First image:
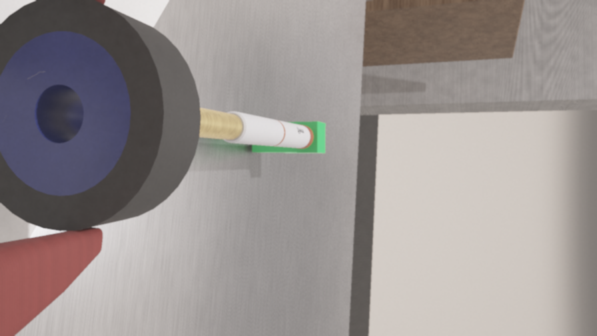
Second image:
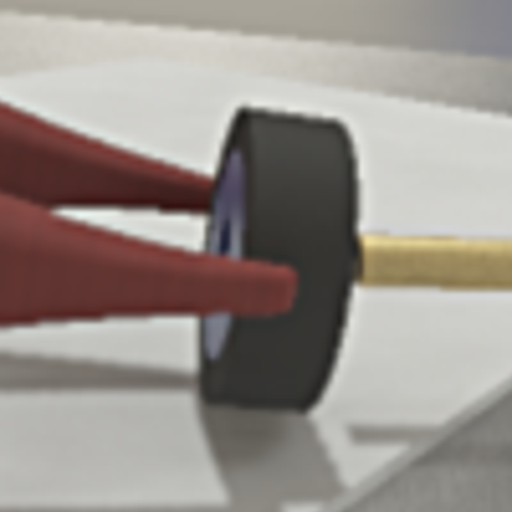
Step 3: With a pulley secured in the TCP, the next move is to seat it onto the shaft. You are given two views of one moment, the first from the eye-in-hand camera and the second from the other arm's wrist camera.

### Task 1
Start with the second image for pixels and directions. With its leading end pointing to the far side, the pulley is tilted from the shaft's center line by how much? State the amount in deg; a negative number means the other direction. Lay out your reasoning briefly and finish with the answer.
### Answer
If it were straight, the pulley would be seen about 80° from end-on
It's seen about 78° from end-on
Its tail end leans 80 - 78 = 2° to the near side, so its leading end points to the far side
So: 2
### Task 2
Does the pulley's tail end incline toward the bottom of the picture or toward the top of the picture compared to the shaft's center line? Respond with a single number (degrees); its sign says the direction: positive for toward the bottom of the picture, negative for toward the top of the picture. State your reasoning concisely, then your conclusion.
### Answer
Leading end at (323, 266)
10 mm back along its center line: (259, 259)
If it were straight, that would be at (258, 264)
The difference has a component of 5.3 px toward the top of the picture
At about 6.59 px/mm, that's 5.3 / 6.59 = 0.8 mm
Its tail end leans asin(0.8 / 10) = 5° that way, so its leading end points toward the bottom of the picture
So: -5
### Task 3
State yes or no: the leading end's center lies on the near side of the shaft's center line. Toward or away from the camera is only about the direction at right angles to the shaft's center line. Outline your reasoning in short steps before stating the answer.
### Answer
The second image: leading end at (323, 266), shaft at (354, 260)
The first image: leading end at (109, 119), shaft at (127, 112)
Let g be the gap along the axis, d the offset away from the second image's camera, and s the offset downward in the second image
s ≈ 1.0 mm
In the second image it looks 4.7 mm out along the axis: 0.98 g + 0.19 d = 4.7
In the first image it looks 2.1 mm across the axis (down is positive): -0.92 d + 0.39 s = 2.1
Solving: g = 5.2 mm, d = -1.9 mm
So: Yes
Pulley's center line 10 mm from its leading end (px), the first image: (78, 116)
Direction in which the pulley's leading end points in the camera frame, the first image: [0.26, -0.03, 0.97]
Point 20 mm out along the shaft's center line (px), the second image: (225, 256)
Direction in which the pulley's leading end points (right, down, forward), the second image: [0.94, 0.11, 0.32]
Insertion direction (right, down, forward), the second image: [0.96, 0.03, 0.28]
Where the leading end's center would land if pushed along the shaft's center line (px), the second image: (356, 267)
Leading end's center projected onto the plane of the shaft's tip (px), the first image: (125, 121)
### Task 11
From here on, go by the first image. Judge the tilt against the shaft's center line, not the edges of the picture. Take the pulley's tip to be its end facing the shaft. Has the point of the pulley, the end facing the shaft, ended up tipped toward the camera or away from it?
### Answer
Away from it
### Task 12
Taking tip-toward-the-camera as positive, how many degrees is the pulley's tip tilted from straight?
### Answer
-5 degrees
